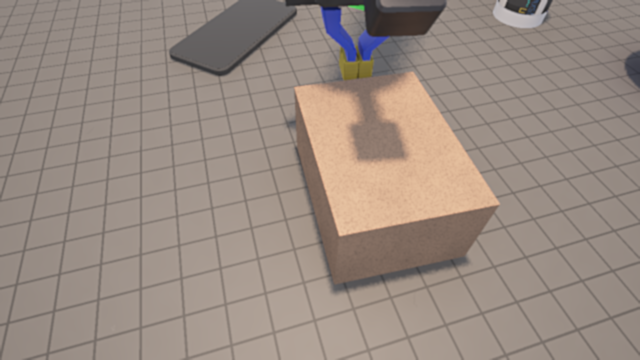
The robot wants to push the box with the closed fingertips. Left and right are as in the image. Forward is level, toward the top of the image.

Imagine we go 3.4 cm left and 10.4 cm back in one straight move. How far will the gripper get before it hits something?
About 1.2 cm
